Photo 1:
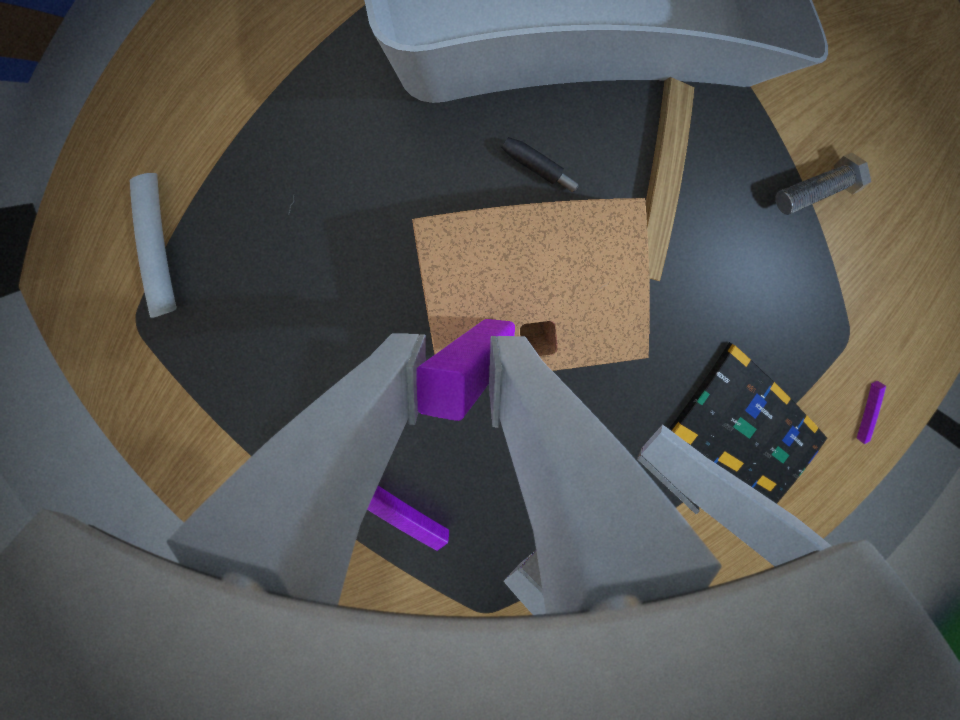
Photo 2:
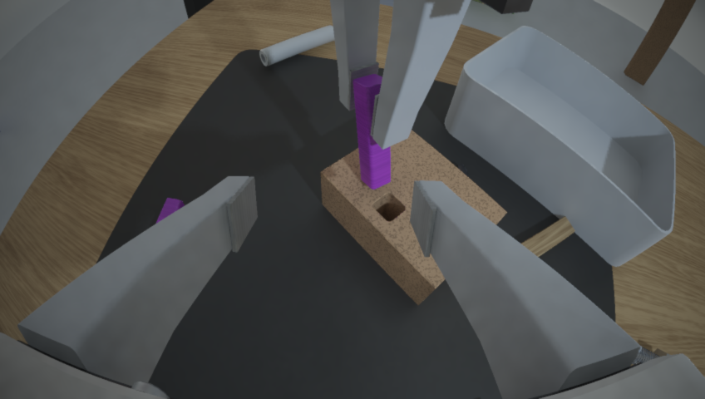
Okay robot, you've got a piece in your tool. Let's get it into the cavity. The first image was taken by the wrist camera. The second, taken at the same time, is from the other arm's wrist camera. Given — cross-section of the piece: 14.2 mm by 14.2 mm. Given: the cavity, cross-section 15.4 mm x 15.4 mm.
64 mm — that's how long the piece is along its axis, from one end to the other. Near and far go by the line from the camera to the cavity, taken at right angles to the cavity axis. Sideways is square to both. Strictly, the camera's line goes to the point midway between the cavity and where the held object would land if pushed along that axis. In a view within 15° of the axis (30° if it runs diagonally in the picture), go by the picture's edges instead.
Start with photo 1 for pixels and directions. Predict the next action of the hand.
Swing the piece's back end 15 deg right and 9 deg farther from the camera, pivoting on its tip. Roll it 9 deg counterclockwise, as seen from its back end. Move the piece 15.7 mm right and 8.9 mm farther from the camera. Then push it straight in.
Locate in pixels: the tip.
[497, 336]
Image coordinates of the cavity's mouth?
[538, 339]
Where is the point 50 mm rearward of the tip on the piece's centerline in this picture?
[456, 376]
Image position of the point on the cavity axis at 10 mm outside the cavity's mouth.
[542, 347]
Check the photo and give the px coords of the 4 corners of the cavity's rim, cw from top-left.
[519, 324], [554, 320], [556, 354], [522, 358]
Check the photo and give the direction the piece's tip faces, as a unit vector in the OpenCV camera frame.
[0.29, -0.30, 0.91]
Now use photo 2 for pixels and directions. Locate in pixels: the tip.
[375, 180]
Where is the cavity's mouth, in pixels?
[389, 206]
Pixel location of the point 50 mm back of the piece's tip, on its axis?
[372, 104]
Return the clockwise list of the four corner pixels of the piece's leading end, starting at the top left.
[359, 178], [378, 170], [392, 181], [372, 190]
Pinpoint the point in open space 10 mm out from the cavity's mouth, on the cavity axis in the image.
[391, 197]
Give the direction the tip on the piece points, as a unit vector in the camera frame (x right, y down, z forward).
[0.08, 0.74, 0.67]
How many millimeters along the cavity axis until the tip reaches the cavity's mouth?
3.3 mm
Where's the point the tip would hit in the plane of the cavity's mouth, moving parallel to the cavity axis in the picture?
[375, 183]
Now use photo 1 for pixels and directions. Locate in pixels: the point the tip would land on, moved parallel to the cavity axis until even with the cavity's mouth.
[497, 334]
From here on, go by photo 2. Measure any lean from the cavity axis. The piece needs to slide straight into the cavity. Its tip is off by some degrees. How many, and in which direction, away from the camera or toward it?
14 degrees, toward the camera.
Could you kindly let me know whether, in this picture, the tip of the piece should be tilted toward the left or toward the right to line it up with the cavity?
The tip should be tilted toward the left.
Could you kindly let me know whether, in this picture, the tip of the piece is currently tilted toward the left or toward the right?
The tip is tilted toward the right.
